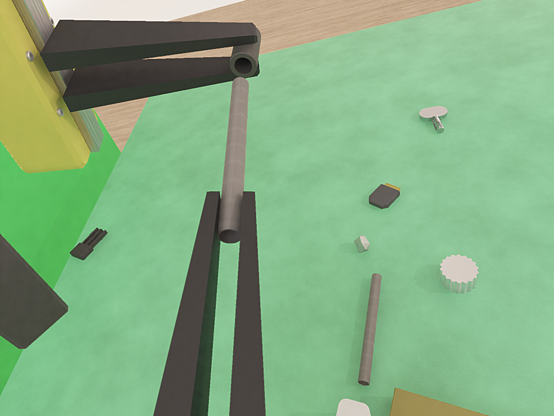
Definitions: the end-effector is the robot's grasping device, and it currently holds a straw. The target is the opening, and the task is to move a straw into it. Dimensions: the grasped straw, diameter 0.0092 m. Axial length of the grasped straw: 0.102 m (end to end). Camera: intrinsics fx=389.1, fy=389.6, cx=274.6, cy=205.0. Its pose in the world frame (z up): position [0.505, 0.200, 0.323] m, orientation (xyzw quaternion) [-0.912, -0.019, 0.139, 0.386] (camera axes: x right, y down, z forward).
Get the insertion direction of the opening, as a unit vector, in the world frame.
[-0.08, 0.99, 0.09]
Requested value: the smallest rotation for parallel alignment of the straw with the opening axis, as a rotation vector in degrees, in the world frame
[-1, 0, -3]
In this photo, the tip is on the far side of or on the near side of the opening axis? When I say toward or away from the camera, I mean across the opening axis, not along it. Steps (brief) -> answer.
Tip at (240, 84), opening at (243, 65)
Gap along the axis ≈ 11.8 mm
Pushed straight in, it lands at (242, 73)
Its miss has a component of 7.3 px to the far side
Scale that way ≈ 1.62 px/mm
Offset = 7.3 / 1.62 = 4.5 mm
Answer: Far side
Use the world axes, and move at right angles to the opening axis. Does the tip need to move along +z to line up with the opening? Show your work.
Move right ≈ -0.4 mm, along [0.88, 0.11, -0.45]
Move to the far side ≈ -4.5 mm, along [-0.46, 0.04, -0.89]
z: -0.4 × -0.45 + -4.5 × -0.89 = 4.2 mm
Answer: Yes
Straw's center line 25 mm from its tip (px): (238, 112)
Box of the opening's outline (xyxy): [234, 57, 252, 74]
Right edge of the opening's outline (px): (251, 67)
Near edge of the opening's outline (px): (244, 57)
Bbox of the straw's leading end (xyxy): [232, 77, 248, 92]
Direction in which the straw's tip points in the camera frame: [-0.02, -0.76, 0.65]
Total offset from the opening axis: 4.6 mm
